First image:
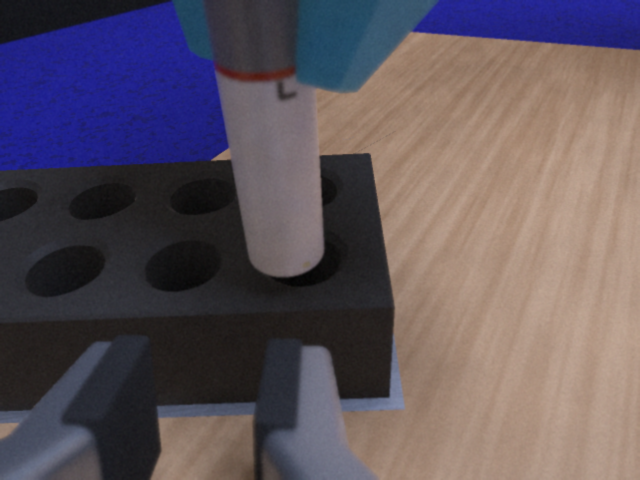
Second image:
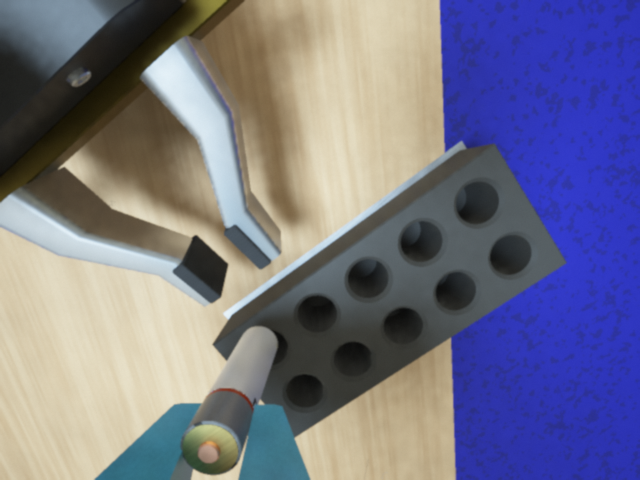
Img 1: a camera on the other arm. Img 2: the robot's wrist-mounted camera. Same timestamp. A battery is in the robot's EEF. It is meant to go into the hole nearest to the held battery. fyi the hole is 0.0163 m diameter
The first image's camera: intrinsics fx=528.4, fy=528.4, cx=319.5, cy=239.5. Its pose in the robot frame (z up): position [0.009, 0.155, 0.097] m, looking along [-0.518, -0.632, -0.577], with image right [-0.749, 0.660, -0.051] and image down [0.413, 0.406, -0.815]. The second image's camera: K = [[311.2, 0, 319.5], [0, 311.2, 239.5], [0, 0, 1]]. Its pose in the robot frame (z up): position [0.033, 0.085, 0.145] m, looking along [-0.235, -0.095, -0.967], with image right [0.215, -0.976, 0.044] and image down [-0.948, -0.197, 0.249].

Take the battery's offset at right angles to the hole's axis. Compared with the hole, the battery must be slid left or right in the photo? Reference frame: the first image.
Right

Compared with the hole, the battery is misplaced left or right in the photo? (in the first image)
Left

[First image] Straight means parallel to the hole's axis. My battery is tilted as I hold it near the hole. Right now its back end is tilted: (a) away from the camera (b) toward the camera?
b

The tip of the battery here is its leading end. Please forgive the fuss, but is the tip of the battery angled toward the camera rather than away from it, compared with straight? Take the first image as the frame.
No

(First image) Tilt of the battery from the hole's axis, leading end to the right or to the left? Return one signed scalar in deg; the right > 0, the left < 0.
0

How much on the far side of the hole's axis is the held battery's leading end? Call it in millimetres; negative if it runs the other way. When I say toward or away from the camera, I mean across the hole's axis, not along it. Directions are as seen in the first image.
-6

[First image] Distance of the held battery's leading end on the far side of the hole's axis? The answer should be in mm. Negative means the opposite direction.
-6
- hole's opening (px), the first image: [302, 254]
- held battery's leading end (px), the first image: [286, 251]
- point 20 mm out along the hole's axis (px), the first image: [294, 172]
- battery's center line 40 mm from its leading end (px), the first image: [262, 44]
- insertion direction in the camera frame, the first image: [0.05, 0.77, 0.64]
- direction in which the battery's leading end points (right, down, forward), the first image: [0.04, 0.74, 0.67]
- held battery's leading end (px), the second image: [259, 343]
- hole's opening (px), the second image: [268, 349]
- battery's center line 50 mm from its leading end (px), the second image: [210, 449]
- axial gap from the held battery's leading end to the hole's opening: 7 mm
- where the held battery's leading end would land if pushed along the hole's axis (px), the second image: [262, 334]
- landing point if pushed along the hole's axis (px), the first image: [289, 276]

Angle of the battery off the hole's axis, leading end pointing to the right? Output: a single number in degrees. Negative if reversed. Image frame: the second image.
2

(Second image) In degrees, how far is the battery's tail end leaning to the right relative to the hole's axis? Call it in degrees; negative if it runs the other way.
-2
